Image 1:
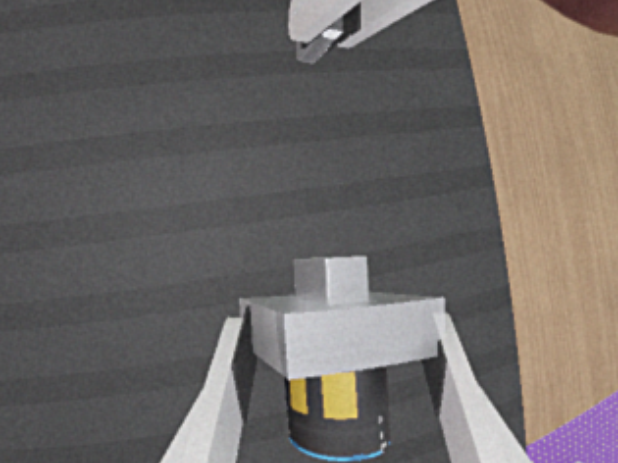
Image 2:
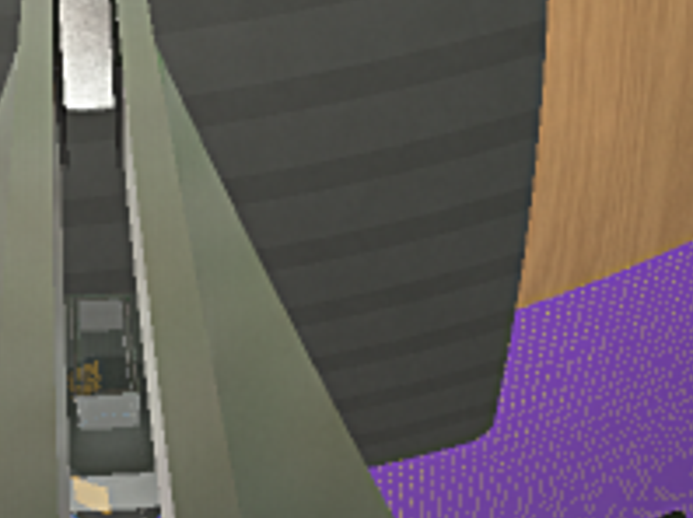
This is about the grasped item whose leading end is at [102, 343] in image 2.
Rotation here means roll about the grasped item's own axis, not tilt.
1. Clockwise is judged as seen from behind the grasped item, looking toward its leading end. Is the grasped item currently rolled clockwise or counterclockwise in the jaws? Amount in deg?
22° clockwise
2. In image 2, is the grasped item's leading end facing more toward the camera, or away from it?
toward
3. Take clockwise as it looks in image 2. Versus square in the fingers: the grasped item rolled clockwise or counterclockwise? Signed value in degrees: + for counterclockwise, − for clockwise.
22
